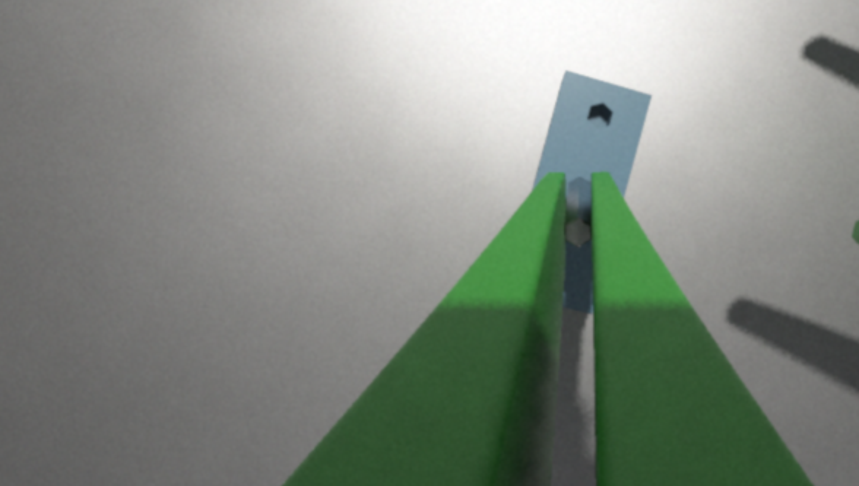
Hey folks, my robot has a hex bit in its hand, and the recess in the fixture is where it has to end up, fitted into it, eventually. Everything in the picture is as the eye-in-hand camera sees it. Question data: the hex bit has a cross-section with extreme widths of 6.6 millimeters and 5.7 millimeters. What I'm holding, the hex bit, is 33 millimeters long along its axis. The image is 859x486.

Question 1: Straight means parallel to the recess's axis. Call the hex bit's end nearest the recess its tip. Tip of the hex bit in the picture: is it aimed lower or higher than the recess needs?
higher

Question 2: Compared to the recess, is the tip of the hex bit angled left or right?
Right.

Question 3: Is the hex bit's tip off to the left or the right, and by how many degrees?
The right, 5.4°

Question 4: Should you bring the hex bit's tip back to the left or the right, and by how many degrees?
The left, 5.4°

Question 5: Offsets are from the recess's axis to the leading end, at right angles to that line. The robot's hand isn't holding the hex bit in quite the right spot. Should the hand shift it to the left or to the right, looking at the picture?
It should shift it to the right.

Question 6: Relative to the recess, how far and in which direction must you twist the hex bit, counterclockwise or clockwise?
Twist it 16.7° clockwise.

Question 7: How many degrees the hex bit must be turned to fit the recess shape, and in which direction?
16.7° clockwise

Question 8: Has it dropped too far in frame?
Yes
